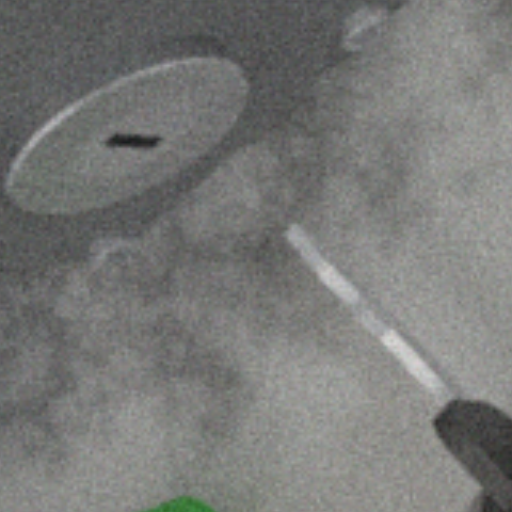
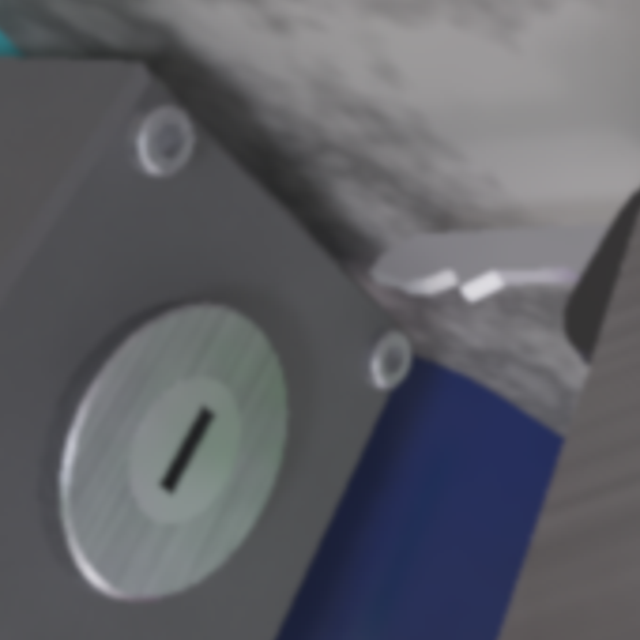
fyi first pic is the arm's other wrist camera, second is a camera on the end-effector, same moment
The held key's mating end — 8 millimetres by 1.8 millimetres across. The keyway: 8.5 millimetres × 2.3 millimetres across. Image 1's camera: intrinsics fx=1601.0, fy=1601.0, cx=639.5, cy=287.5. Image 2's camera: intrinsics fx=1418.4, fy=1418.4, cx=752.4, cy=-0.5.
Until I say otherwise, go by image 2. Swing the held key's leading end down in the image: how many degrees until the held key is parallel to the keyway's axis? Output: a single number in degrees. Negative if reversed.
-5
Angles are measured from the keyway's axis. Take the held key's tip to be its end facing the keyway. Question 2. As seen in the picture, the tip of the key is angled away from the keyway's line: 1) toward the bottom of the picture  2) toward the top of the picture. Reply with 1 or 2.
1
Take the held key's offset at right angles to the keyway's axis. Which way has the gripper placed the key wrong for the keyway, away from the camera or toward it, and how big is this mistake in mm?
Away from the camera, 9.5 mm.
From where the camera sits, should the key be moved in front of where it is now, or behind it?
in front
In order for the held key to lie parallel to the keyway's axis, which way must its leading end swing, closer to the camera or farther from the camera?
Closer
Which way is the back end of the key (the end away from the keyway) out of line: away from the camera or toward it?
Toward it
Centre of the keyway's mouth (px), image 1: (133, 141)
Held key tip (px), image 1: (293, 230)
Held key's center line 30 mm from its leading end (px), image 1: (456, 404)
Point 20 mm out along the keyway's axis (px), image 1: (224, 291)
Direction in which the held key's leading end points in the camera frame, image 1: [-0.69, -0.69, 0.24]
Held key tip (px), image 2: (380, 269)
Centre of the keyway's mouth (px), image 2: (187, 449)
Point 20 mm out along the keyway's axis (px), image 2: (345, 479)
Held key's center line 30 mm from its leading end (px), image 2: (596, 261)
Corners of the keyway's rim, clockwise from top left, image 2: (202, 404), (215, 414), (171, 495), (157, 485)
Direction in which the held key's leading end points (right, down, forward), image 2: [-0.82, 0.13, 0.55]
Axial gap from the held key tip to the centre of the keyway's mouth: 11.2 mm
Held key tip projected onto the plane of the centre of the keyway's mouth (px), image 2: (298, 260)
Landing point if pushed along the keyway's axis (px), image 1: (247, 155)
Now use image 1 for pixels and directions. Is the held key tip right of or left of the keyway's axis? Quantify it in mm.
Right, 10.2 mm
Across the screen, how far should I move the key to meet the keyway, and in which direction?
10.2 mm to the left
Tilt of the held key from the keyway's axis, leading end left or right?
Left
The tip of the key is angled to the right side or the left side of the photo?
It is angled to the left side.
